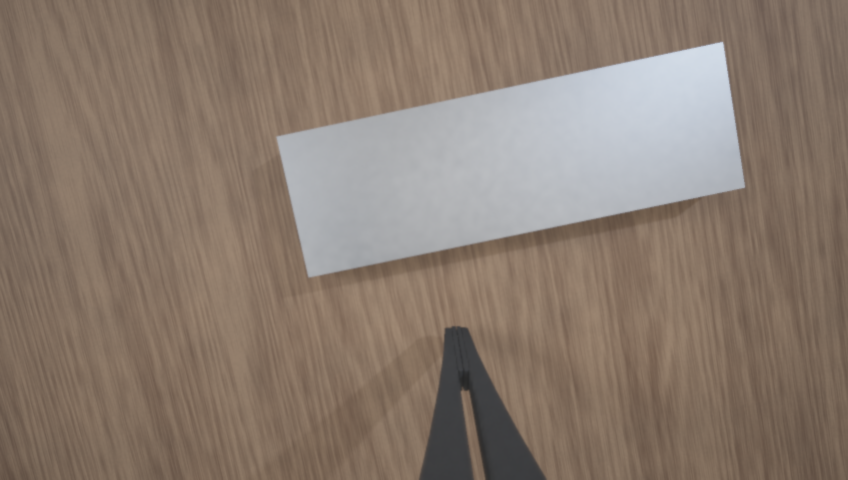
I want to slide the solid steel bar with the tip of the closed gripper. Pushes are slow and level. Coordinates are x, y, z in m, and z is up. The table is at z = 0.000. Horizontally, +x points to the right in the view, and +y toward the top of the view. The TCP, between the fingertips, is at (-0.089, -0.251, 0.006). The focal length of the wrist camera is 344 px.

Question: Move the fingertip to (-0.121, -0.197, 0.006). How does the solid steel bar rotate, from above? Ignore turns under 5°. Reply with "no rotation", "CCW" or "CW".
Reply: CW

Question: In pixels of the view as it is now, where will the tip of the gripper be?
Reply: (354, 170)

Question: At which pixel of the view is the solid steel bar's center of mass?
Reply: (506, 165)

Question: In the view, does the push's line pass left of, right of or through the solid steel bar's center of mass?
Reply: Left of it
